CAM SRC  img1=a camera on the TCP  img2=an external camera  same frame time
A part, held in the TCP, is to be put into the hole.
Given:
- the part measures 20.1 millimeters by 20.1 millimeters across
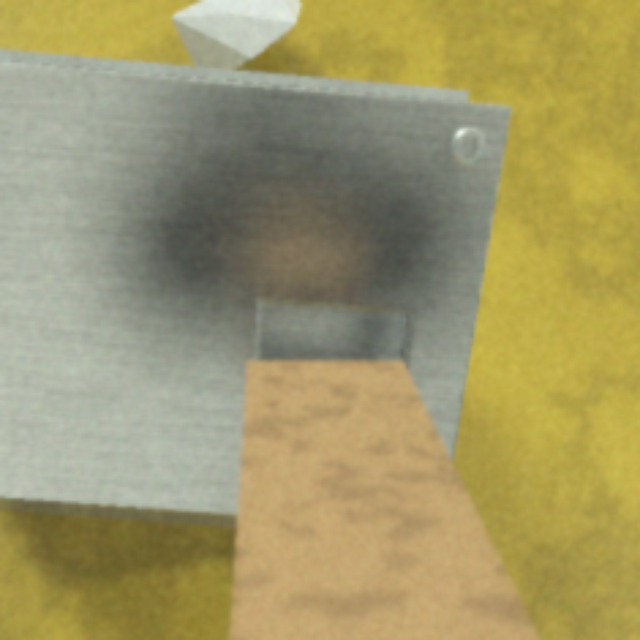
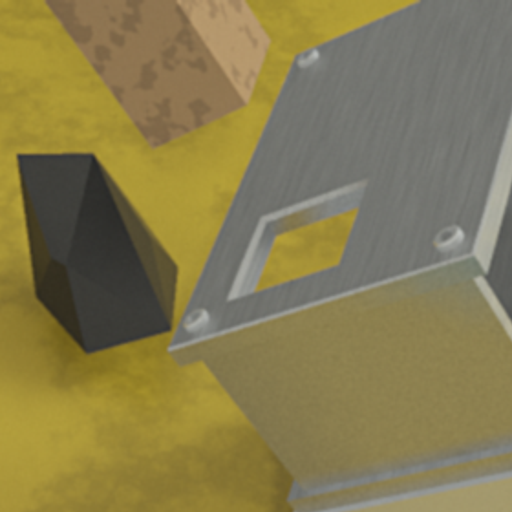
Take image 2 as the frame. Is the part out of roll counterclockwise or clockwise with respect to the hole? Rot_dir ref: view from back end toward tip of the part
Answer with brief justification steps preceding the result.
Across its tip, its midline runs from (166, 116) to (259, 72)
Matched to the hole, that would run from (167, 114) to (258, 74)
So it's rolled about 4° counterclockwise
Answer: counterclockwise
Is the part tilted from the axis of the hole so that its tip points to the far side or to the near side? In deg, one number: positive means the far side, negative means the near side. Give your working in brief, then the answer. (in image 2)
Tip at (211, 95)
10 mm back along its center line: (180, 49)
If it were straight, that would be at (180, 49)
The difference has a component of 0.0 px to the near side
At about 1.93 px/mm, that's 0.0 / 1.93 = 0.0 mm
Its back end leans asin(0.0 / 10) = 0° that way
Answer: 0
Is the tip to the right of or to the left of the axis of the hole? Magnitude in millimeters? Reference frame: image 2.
2.0 mm right
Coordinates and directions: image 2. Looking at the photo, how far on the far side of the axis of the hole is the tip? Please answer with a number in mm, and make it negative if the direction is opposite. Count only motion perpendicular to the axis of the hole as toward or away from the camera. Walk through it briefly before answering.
Image 2: tip at (211, 95), hole at (297, 239)
Image 1: tip at (322, 437), hole at (329, 384)
Let g be the gap along the axis, d the offset away from image 2's camera, and s the offset to the right in image 2
s ≈ 2.0 mm
In image 2 it looks 29.4 mm out along the axis: 0.89 g + 0.45 d = 29.4
In image 1 it looks -2.3 mm across the axis (right is positive): -0.96 d - 0.27 s = -2.3
Solving: g = 32.1 mm, d = 1.8 mm
Answer: +1.8
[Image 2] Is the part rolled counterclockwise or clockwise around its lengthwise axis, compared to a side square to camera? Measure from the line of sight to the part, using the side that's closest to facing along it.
clockwise
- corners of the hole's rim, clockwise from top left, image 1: (263, 304), (410, 316), (390, 460), (252, 449)
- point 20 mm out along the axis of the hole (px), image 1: (336, 419)
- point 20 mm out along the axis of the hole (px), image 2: (240, 157)
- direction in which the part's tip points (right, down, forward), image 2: [0.57, 0.63, 0.53]
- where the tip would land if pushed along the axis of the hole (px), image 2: (304, 229)
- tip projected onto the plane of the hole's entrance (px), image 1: (313, 379)
